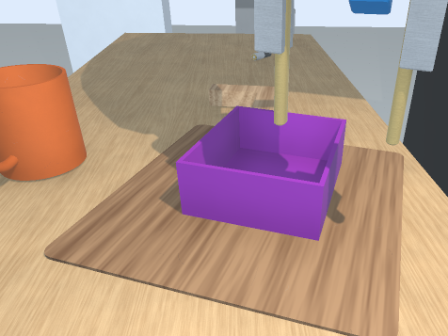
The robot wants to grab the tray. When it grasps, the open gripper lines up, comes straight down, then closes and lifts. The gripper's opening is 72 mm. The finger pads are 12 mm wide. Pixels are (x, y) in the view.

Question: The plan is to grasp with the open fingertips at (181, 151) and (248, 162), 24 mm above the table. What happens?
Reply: It's held firmly, and lifts cleanly.
